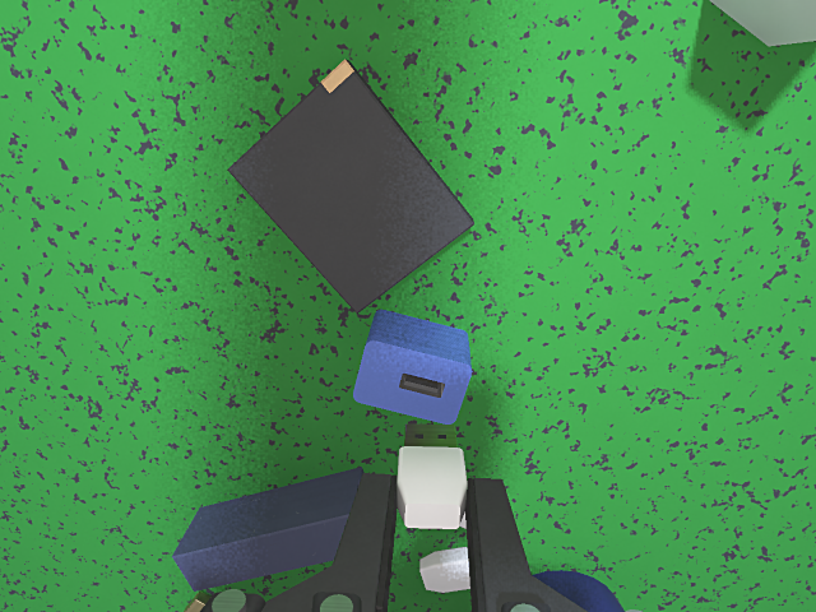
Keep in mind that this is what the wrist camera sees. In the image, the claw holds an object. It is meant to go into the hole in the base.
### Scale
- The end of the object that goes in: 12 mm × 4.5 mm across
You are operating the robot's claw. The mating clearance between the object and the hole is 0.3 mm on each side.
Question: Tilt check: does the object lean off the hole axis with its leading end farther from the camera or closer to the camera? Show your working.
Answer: If it were straight, the object would be seen about 34° from end-on
It's seen about 31° from end-on
Its rear end leans 34 - 31 = 3° closer to the camera, so its leading end points farther from the camera
So: Farther
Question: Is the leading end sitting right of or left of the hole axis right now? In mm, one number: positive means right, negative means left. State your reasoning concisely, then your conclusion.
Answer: Leading end at [430, 432], hole at [421, 385]
Gap along the axis ≈ 24.5 mm
Pushed straight in, it lands at [431, 382]
Its miss has a component of 9.4 px right
Scale that way ≈ 3.54 px/mm
Offset = 9.4 / 3.54 = 2.7 mm
So: +2.7
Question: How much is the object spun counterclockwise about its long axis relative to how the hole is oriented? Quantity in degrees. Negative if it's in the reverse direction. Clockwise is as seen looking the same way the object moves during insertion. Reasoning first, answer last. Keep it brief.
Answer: Across its leading end, its midline runs from [405, 431] to [454, 432]
Matched to the hole, that would run from [405, 426] to [453, 437]
So it's rolled about 14° counterclockwise
So: +14
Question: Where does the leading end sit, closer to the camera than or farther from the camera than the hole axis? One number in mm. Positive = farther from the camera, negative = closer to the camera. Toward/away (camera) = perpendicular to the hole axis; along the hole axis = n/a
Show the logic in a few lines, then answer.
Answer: Leading end at [430, 432], hole at [421, 385]
Gap along the axis ≈ 24.5 mm
Pushed straight in, it lands at [431, 382]
Its miss has a component of 4.2 px closer to the camera
Scale that way ≈ 3.11 px/mm
Offset = 4.2 / 3.11 = 1.4 mm
So: -1.4
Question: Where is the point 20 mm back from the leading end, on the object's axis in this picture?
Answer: [431, 482]
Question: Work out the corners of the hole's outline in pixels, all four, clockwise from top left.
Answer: [402, 372], [445, 383], [440, 398], [398, 387]
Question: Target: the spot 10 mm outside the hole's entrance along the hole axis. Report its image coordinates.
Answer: [420, 404]
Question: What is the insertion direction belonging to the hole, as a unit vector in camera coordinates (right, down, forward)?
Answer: [0.05, -0.37, 0.93]
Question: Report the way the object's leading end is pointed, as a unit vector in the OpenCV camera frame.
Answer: [0.02, -0.31, 0.95]
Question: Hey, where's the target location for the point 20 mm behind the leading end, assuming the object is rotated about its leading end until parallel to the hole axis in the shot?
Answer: [428, 487]
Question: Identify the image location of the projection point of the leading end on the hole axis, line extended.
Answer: [418, 436]
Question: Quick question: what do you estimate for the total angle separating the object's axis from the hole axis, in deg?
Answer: 4
